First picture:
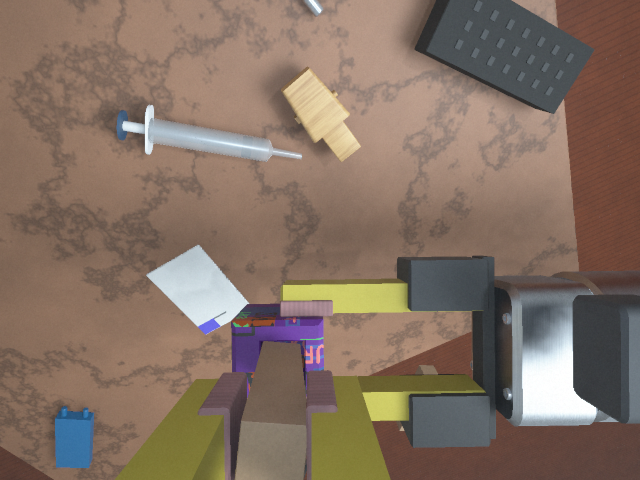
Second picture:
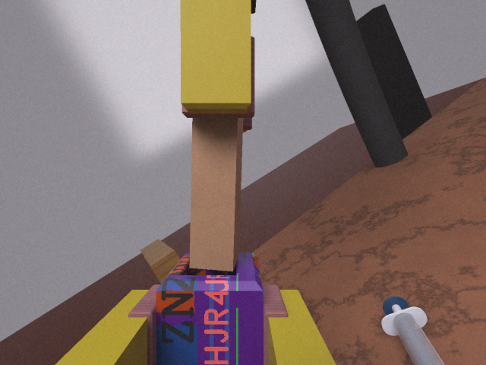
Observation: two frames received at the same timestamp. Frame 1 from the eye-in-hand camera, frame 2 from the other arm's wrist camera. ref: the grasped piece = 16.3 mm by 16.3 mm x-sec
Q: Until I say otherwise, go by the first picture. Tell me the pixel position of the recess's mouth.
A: [282, 363]
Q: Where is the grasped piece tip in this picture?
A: [279, 360]
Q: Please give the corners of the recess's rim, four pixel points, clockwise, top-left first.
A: [260, 341], [304, 341], [305, 385], [260, 385]
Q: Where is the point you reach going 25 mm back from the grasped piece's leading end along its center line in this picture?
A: [278, 379]
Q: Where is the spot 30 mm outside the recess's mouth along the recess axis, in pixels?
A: [276, 390]
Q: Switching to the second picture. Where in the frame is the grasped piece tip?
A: [215, 262]
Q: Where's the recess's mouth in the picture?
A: [211, 266]
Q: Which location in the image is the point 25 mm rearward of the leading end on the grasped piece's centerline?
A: [217, 199]
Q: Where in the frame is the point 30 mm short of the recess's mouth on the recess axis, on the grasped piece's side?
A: [211, 189]
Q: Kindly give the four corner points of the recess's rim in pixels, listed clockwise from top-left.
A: [190, 259], [236, 259], [235, 274], [180, 274]
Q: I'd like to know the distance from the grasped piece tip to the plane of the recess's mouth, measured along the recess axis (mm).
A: 1.2 mm
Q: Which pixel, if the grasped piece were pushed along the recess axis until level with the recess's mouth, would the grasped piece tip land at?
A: [215, 265]
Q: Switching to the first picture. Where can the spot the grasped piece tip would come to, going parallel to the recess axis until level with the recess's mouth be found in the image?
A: [280, 359]
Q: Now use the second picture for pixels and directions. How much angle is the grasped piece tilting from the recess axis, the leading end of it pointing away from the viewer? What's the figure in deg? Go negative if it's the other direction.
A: 4
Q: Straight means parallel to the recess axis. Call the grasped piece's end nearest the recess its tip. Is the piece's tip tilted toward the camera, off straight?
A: No.
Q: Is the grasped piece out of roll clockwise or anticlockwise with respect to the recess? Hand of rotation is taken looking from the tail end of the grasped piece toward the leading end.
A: clockwise
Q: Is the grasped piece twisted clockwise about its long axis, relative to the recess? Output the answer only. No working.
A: yes
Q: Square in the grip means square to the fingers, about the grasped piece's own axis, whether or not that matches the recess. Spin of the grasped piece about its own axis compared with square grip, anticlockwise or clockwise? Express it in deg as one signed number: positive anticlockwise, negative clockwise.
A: -7
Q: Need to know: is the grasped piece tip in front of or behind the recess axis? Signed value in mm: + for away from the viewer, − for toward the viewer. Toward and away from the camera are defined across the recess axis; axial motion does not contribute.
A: 0.9
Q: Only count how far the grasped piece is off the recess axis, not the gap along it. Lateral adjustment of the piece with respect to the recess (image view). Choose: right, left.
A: Left
